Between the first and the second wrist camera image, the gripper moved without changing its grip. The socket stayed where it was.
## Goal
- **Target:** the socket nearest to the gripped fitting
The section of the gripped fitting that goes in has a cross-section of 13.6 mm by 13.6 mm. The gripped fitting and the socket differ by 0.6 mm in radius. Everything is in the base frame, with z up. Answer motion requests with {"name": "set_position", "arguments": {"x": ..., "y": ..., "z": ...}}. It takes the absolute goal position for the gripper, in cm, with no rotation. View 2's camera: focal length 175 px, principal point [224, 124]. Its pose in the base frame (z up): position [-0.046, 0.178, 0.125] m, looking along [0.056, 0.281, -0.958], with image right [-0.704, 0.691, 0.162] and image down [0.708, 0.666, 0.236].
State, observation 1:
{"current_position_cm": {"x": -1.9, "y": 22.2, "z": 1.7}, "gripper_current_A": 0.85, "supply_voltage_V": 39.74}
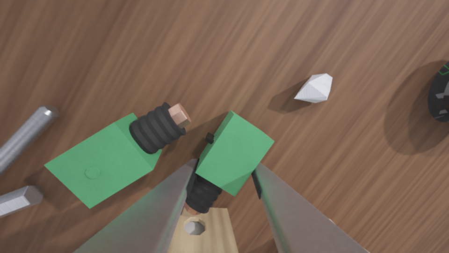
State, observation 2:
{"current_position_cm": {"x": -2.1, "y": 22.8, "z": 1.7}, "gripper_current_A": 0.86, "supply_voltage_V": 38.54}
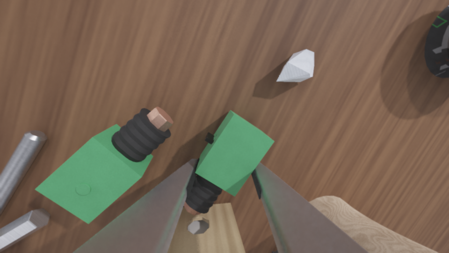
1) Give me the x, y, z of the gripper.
{"x": -2.1, "y": 22.8, "z": 1.7}
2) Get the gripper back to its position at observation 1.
{"name": "set_position", "arguments": {"x": -1.9, "y": 22.2, "z": 1.7}}
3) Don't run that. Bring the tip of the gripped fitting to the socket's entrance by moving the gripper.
{"name": "set_position", "arguments": {"x": -1.4, "y": 24.0, "z": 1.9}}
